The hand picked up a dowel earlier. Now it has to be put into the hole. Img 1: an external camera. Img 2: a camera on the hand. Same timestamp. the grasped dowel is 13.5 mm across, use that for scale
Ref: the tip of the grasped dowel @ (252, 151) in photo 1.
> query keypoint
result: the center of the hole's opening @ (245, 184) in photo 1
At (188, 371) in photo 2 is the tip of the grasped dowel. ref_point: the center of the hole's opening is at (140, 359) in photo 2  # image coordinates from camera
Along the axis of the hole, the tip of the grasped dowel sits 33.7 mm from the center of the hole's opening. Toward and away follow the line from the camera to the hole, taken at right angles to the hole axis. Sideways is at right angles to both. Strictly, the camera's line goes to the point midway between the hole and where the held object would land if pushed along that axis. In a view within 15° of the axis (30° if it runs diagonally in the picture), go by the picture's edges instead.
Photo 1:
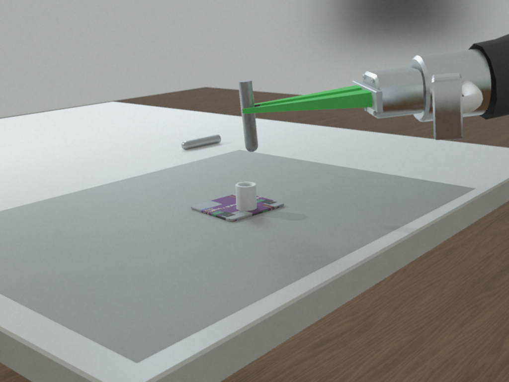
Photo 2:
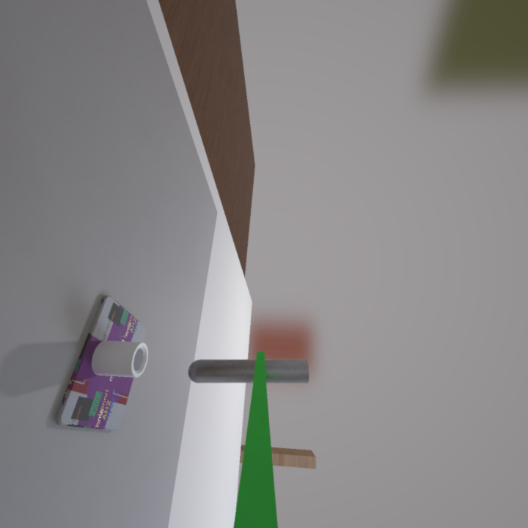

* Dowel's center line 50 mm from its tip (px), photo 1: (247, 102)
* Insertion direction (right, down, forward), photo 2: [-1.00, -0.03, 0.08]
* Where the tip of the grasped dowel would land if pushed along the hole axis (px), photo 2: (134, 368)
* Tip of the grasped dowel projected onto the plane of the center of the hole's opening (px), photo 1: (253, 183)
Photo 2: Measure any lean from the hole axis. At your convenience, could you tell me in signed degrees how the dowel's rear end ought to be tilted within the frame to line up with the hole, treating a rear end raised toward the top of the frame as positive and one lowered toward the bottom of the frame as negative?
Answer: -3.0°
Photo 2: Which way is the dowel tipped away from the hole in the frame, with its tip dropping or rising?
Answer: dropping
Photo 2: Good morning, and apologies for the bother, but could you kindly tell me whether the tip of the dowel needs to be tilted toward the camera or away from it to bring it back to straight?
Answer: Away
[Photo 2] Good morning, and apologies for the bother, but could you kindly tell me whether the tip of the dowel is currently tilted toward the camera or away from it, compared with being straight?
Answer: Toward
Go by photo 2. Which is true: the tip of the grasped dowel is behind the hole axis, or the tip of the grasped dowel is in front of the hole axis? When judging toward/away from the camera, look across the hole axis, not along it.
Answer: In front
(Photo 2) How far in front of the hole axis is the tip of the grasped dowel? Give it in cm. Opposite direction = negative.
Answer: 0.54
